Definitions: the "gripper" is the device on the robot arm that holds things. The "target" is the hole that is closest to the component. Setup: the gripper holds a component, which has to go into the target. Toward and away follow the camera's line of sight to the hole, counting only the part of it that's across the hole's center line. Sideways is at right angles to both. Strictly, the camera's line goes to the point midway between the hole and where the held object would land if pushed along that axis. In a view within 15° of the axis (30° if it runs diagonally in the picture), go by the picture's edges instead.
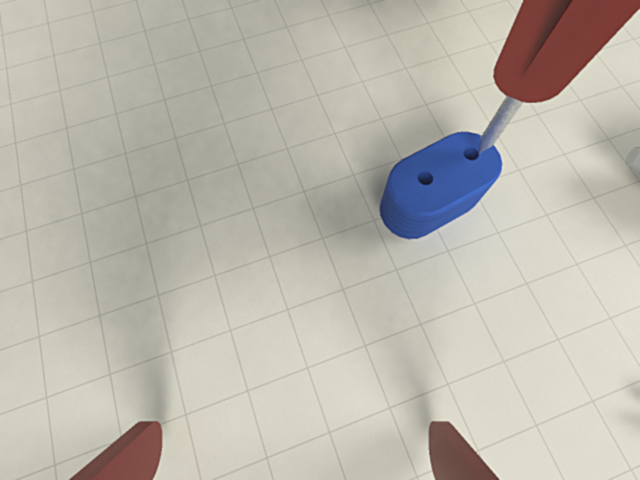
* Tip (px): (479, 152)
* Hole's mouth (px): (471, 153)
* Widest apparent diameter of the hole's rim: 16 px
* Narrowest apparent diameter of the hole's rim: 13 px
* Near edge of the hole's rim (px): (467, 159)
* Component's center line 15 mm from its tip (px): (496, 127)
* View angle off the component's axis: 38°
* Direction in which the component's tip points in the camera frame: [0.01, 0.35, 0.94]
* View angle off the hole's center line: 37°
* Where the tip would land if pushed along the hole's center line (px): (477, 154)
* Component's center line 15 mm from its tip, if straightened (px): (496, 127)

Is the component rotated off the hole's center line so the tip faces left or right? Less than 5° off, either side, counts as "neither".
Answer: neither

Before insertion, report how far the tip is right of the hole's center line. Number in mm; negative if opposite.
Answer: +2.2

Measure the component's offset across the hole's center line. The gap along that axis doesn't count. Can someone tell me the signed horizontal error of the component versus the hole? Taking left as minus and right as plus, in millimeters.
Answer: +2.2 mm
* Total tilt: 0°
